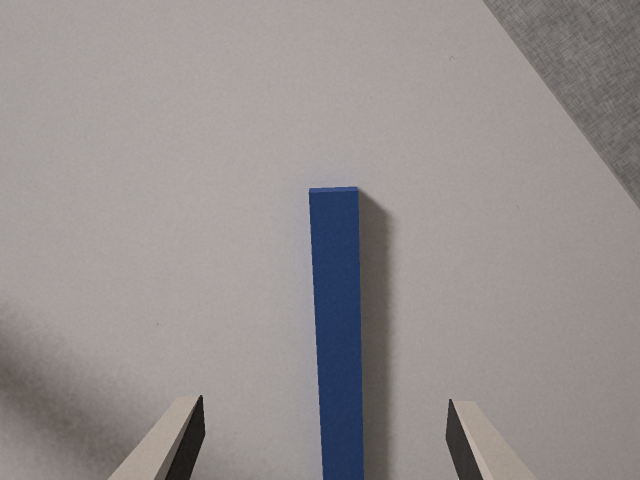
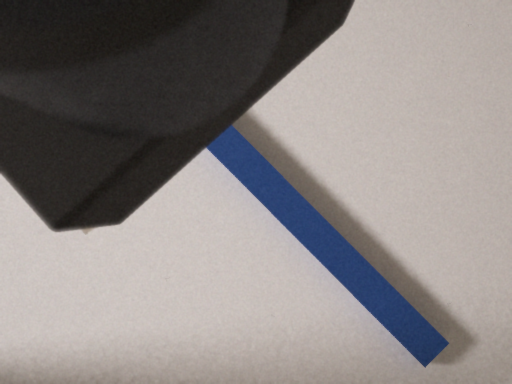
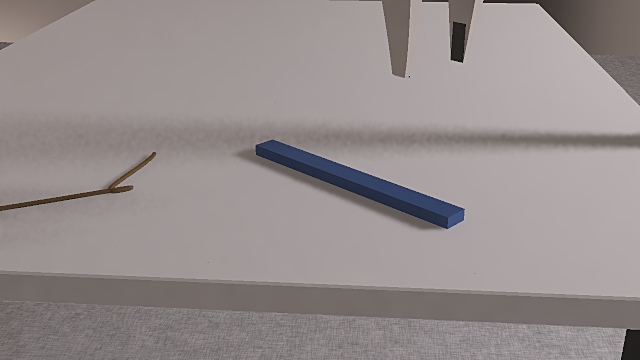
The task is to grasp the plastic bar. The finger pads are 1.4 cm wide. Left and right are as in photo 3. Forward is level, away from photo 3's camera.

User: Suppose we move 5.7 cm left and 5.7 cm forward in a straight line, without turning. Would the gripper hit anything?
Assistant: No
